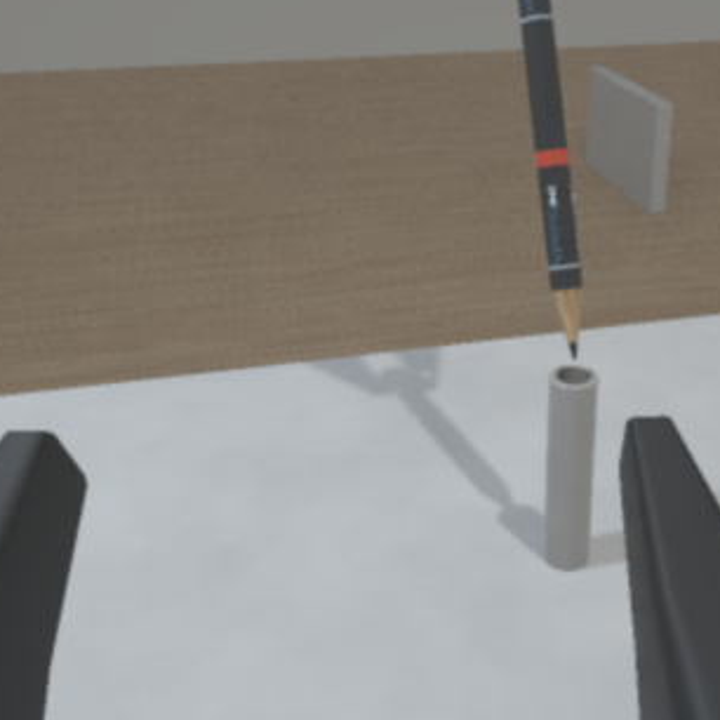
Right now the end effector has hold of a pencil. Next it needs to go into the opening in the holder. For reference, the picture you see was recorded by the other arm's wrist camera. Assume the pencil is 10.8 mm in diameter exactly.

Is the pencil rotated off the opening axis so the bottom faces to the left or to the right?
Right
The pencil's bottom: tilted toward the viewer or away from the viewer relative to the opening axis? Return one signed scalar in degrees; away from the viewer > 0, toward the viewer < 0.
-20
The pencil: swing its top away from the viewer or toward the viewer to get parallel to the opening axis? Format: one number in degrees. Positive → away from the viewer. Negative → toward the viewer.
-20
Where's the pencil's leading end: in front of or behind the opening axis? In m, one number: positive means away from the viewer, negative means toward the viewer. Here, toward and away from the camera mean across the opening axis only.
-0.0006
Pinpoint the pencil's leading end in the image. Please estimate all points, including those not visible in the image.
[574, 359]
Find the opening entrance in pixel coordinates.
[573, 375]
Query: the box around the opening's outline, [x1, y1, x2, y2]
[555, 367, 591, 384]
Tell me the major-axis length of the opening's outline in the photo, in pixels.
36
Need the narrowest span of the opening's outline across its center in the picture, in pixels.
17
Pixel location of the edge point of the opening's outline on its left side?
[555, 374]
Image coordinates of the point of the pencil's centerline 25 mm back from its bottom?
[565, 277]
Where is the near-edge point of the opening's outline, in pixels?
[573, 384]
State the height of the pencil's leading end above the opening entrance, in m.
0.0059
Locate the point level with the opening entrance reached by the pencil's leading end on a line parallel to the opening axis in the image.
[574, 376]
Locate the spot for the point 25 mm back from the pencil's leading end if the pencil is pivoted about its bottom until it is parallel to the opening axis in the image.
[577, 283]
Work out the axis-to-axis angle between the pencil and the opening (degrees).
21
